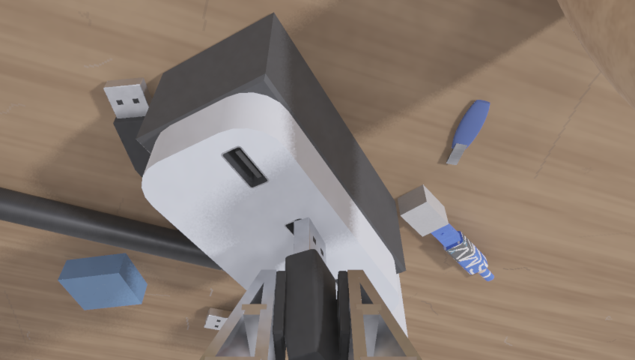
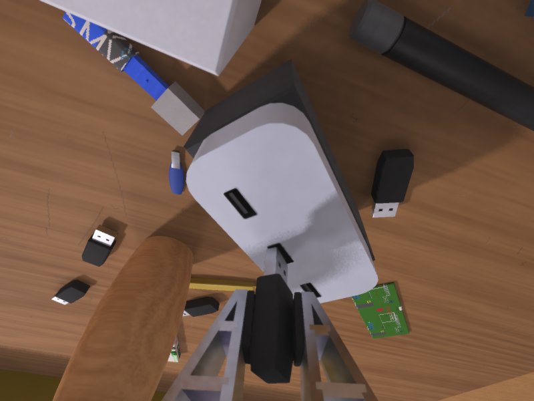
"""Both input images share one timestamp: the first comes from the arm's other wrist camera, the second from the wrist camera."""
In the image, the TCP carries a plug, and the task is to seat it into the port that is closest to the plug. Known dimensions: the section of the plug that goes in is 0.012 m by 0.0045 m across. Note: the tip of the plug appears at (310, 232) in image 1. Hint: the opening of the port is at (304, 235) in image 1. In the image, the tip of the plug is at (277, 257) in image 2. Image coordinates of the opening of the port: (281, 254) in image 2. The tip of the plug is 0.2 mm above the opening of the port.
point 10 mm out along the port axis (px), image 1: (303, 264)
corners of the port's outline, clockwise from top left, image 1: (284, 225), (300, 218), (323, 245), (307, 250)
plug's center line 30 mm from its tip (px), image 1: (312, 330)
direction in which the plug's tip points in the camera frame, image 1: [-0.03, -0.67, 0.74]
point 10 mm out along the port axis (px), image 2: (281, 277)
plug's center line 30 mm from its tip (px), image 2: (272, 341)
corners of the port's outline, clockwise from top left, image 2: (267, 246), (279, 242), (294, 261), (282, 265)
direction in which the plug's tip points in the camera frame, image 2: [0.07, -0.65, 0.75]
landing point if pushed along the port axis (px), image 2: (277, 256)
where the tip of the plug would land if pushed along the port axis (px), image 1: (310, 231)
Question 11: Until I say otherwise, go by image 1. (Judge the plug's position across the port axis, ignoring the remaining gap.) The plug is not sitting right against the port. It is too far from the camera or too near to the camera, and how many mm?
Too near to the camera, by 1 mm.
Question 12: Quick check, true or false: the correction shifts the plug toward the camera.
False
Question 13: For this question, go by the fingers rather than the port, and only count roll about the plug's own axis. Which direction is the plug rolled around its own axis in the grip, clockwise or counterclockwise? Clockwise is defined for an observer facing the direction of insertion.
counterclockwise
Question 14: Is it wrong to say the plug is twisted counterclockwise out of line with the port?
Yes
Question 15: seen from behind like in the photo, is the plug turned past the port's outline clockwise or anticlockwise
clockwise
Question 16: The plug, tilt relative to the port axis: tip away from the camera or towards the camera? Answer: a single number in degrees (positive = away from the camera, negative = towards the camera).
1
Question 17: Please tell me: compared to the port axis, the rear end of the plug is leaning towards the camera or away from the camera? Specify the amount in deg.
towards, 1°
